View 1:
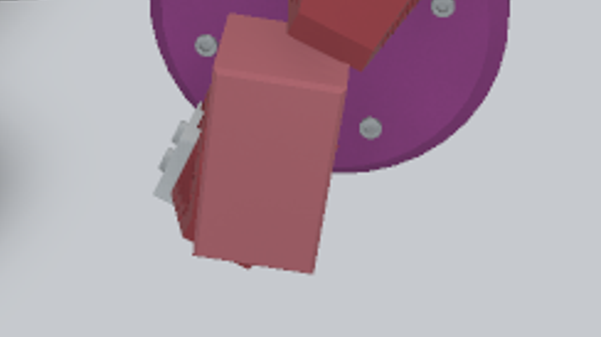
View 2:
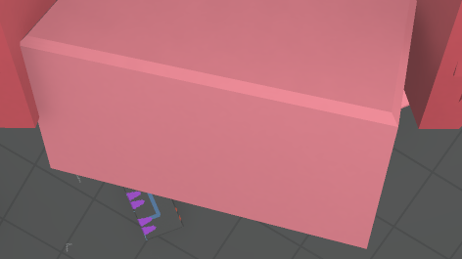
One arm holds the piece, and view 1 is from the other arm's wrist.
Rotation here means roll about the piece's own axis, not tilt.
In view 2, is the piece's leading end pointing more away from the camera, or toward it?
Away
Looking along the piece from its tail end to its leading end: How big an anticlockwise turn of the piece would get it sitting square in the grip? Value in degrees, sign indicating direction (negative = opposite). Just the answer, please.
17
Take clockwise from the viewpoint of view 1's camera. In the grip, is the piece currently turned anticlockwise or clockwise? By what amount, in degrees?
Anticlockwise, 17 degrees
